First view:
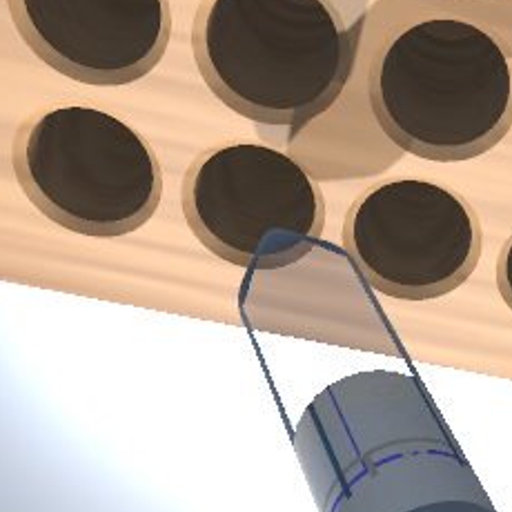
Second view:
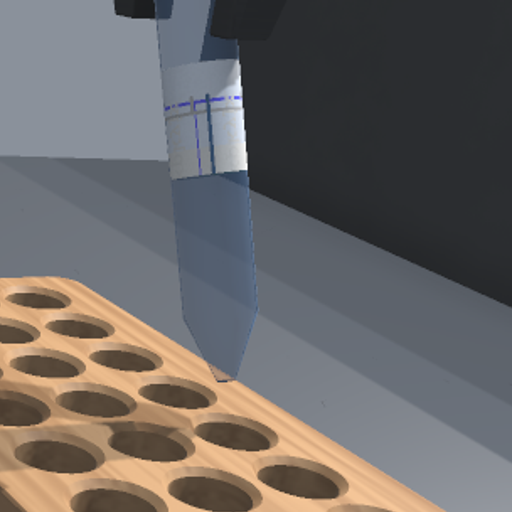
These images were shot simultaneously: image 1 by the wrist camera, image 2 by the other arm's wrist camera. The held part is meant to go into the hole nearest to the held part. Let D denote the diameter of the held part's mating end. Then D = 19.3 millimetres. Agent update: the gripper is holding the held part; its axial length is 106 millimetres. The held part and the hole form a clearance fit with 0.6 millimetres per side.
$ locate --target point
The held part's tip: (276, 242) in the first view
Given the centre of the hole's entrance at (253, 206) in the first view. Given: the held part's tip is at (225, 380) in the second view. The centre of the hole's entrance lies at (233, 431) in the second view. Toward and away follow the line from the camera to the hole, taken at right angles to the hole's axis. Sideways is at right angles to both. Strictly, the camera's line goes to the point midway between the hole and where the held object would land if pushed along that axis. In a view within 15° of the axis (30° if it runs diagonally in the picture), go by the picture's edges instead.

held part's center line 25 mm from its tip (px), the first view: (314, 323)
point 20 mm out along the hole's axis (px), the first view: (234, 269)
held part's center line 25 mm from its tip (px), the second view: (217, 284)
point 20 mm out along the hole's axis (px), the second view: (249, 360)
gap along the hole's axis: 12.4 mm
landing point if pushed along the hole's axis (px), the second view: (216, 423)
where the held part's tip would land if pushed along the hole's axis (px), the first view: (286, 204)

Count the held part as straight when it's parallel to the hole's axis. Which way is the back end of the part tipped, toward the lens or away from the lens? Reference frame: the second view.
Away from the lens

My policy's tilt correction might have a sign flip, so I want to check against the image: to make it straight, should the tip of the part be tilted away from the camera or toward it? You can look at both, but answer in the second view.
The tip should be tilted away from the camera.

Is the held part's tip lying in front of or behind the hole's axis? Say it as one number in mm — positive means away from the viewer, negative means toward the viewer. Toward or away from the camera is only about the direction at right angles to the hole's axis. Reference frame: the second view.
+2.8

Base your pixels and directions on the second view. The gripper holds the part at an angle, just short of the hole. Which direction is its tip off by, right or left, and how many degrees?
Right, 17 degrees
